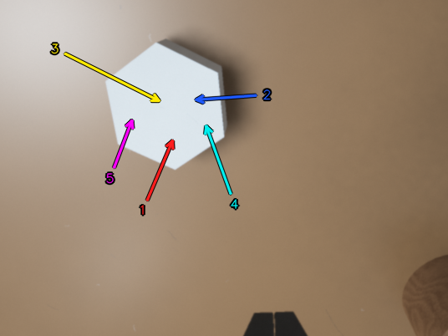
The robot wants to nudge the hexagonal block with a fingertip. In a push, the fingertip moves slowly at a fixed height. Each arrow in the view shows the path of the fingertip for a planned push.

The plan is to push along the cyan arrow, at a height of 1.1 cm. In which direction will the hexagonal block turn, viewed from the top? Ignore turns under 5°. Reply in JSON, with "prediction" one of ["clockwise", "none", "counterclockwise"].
{"prediction": "counterclockwise"}
